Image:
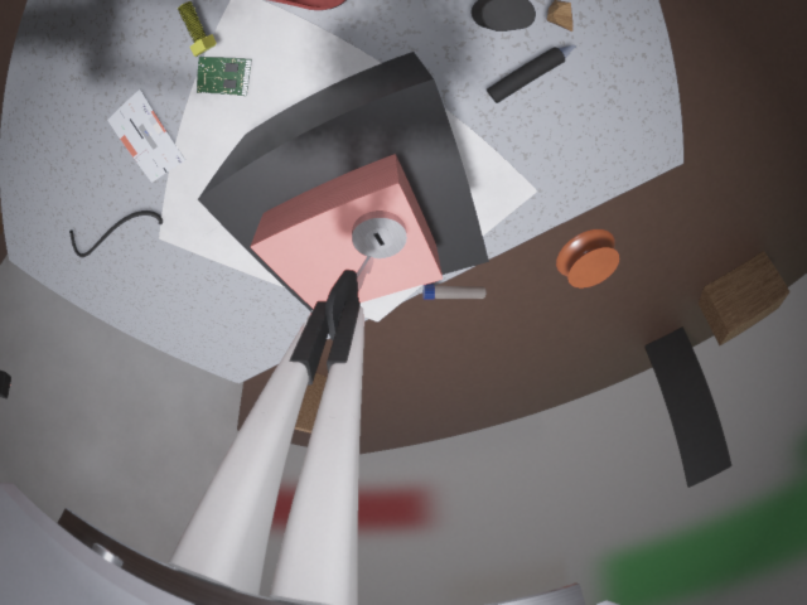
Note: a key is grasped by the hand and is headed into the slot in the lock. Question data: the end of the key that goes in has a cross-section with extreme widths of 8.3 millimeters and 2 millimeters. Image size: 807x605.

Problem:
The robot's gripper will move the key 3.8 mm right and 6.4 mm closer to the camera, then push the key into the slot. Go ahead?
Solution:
Not yet. Swing the key's tail end 18.9 degrees right and 12.4 degrees farther from the camera, pivoting on its leading end. Twist it 21.3 degrees counterclockwise, as seen from its tail end. Then make that move, and slide it straight in.
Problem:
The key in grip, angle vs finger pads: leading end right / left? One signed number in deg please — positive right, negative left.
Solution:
+15.3
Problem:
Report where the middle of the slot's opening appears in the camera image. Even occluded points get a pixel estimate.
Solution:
(379, 239)
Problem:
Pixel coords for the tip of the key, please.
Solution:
(371, 259)
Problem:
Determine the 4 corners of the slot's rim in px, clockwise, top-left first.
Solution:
(373, 234), (378, 232), (385, 244), (380, 246)
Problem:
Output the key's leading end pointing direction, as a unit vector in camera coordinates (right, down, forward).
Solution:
[0.25, -0.63, 0.74]
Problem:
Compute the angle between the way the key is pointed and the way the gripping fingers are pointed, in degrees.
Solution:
20.3 degrees
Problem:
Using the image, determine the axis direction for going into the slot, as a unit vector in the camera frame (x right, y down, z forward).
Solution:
[-0.07, -0.80, 0.59]
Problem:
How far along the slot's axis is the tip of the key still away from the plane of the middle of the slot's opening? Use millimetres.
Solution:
7.8 mm
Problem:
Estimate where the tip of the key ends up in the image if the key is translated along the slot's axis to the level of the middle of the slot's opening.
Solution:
(371, 248)
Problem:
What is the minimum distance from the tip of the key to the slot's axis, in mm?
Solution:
7.5 mm
